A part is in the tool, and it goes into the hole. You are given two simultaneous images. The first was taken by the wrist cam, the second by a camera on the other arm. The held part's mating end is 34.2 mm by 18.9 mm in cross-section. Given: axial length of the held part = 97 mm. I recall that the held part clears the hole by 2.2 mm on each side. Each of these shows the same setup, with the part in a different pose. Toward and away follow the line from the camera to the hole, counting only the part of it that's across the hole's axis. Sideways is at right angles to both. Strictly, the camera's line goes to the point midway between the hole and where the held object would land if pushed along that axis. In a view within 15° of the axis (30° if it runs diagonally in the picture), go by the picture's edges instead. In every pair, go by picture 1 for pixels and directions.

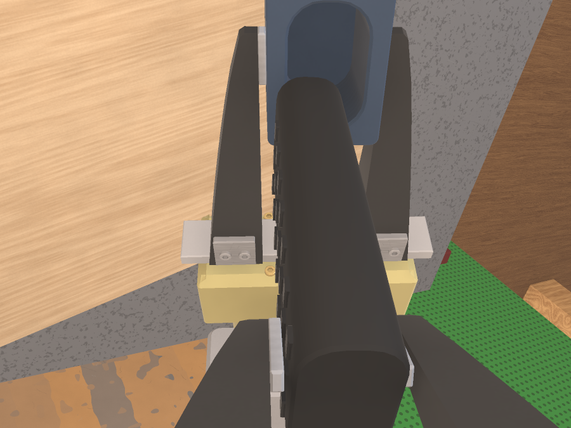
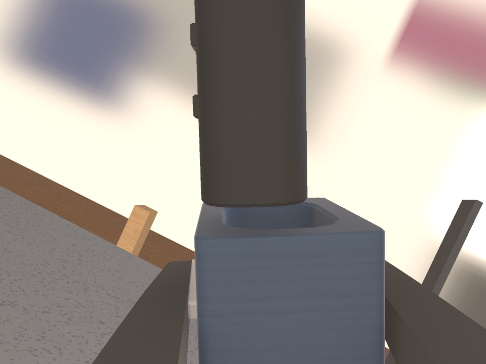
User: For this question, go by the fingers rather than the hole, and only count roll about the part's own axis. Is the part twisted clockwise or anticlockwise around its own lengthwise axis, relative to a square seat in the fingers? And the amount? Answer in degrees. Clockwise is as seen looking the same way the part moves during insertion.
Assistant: 3° clockwise
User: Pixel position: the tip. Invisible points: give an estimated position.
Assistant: (306, 129)
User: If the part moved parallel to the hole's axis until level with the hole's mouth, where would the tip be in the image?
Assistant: (304, 119)
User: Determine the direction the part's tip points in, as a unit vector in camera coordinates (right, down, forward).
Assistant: [-0.07, -0.63, 0.77]
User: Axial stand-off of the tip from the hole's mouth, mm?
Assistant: 6.1 mm

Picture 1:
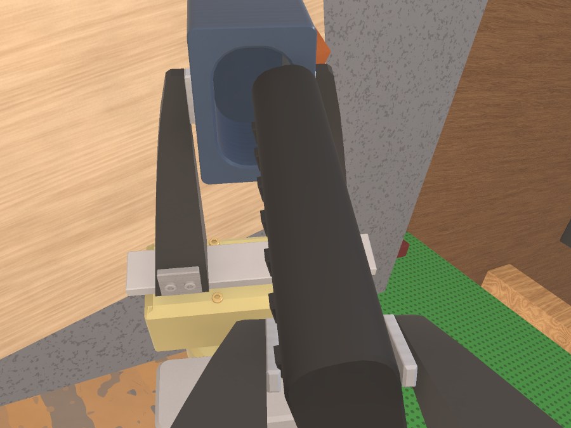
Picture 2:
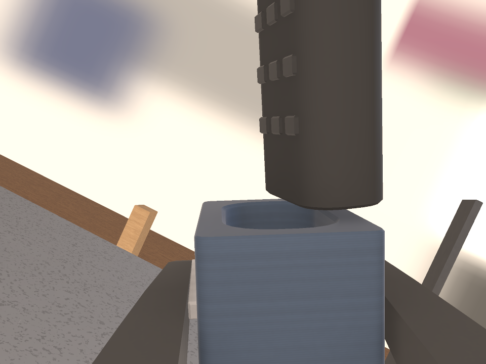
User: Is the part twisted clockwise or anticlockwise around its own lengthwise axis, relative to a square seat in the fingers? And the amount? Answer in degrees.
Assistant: 13° anticlockwise
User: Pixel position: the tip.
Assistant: (291, 117)
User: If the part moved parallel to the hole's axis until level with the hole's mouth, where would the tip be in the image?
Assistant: (289, 111)
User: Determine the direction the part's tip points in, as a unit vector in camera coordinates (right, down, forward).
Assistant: [-0.12, -0.67, 0.73]
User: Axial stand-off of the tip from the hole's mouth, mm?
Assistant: 3.6 mm

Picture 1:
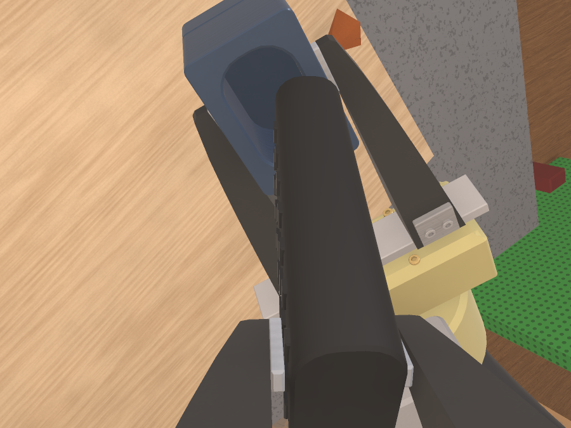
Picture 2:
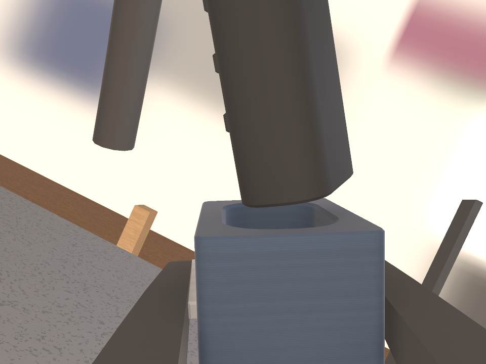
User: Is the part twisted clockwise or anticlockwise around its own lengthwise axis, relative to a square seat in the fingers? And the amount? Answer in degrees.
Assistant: 0°
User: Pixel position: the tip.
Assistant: (306, 128)
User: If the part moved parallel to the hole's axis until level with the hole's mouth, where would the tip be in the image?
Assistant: (302, 120)
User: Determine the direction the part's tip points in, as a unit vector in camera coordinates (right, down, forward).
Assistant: [-0.07, -0.63, 0.77]
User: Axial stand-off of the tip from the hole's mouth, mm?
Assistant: 6.1 mm

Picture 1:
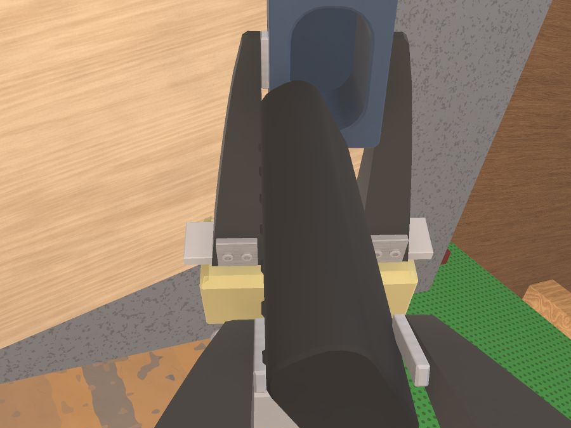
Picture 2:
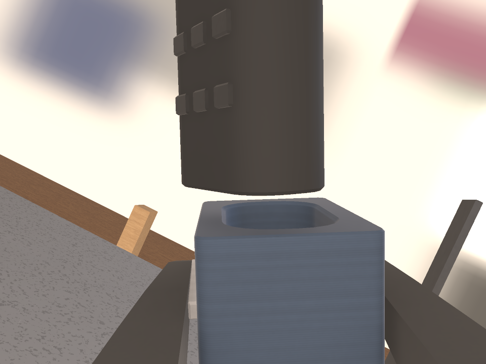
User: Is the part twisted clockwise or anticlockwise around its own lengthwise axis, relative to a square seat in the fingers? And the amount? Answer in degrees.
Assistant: 28° anticlockwise
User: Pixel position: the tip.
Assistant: (305, 132)
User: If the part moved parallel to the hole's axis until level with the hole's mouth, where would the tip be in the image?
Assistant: (303, 119)
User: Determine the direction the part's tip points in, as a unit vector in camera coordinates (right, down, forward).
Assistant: [-0.07, -0.62, 0.78]
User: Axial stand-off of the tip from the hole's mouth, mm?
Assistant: 7.6 mm
